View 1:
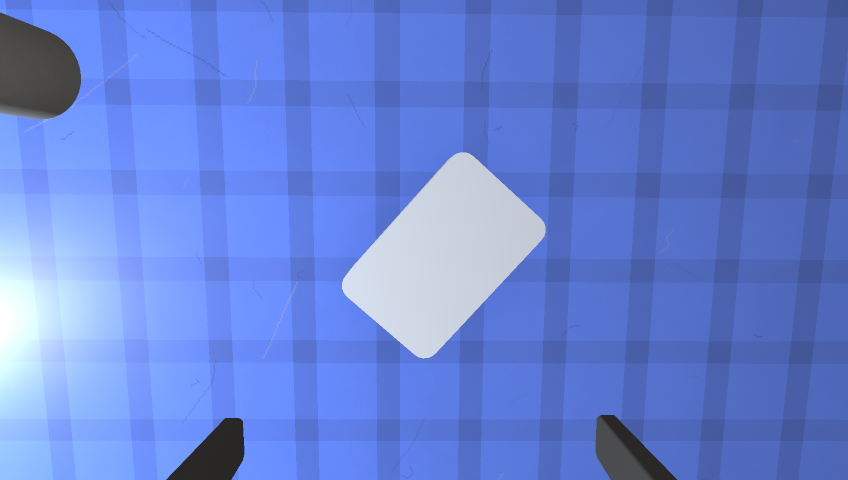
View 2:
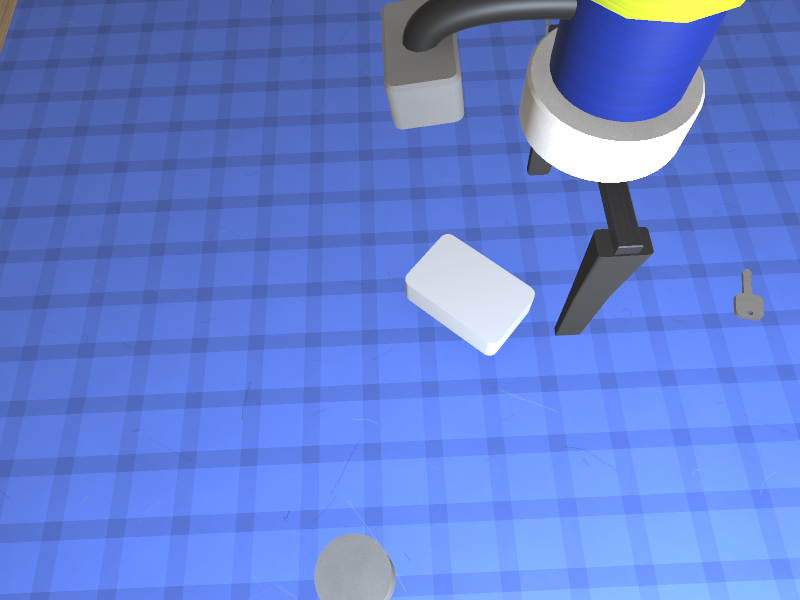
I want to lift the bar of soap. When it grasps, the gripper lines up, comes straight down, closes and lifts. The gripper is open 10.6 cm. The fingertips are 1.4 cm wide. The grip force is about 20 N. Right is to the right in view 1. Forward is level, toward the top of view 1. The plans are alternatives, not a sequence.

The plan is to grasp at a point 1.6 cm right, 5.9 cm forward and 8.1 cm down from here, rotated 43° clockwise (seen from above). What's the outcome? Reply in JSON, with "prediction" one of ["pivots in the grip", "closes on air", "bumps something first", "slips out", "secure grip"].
{"prediction": "secure grip"}

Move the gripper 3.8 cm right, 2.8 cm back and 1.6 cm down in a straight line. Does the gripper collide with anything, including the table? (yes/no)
no

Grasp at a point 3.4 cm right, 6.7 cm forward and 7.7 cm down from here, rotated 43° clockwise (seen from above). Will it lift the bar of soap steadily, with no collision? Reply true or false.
true

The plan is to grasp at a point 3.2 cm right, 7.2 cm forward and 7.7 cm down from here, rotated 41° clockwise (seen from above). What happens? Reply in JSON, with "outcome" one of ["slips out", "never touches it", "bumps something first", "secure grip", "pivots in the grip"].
{"outcome": "secure grip"}

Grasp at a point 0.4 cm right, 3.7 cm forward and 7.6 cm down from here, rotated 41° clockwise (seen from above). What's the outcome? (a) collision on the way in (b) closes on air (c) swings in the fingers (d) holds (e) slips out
d

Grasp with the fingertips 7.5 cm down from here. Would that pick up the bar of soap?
No.

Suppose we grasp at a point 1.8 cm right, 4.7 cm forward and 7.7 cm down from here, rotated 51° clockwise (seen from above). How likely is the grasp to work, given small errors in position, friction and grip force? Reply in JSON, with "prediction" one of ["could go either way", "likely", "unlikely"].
{"prediction": "likely"}
